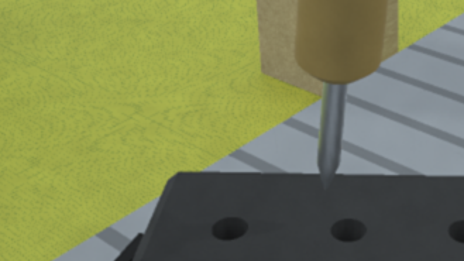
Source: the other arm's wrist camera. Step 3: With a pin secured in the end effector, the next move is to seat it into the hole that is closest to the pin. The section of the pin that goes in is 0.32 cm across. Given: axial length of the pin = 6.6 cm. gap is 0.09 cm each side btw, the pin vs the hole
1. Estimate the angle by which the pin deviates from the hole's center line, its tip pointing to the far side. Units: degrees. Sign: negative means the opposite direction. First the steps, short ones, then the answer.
If it were straight, the pin would be seen about 55° from end-on
It's seen about 47° from end-on
Its rear end leans 55 - 47 = 8° to the near side, so its tip points to the far side
Answer: 8
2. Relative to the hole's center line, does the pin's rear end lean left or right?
right
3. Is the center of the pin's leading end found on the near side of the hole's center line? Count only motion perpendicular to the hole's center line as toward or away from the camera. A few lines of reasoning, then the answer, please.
Tip at [325, 188], hole at [348, 230]
Gap along the axis ≈ 6.2 mm
Pushed straight in, it lands at [325, 225]
Its miss has a component of 4.8 px to the far side
Scale that way ≈ 4.61 px/mm
Offset = 4.8 / 4.61 = 1.0 mm
Answer: no
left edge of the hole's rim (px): [330, 230]
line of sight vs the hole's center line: 52 degrees
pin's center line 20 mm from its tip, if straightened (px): [327, 59]
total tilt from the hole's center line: 9 degrees
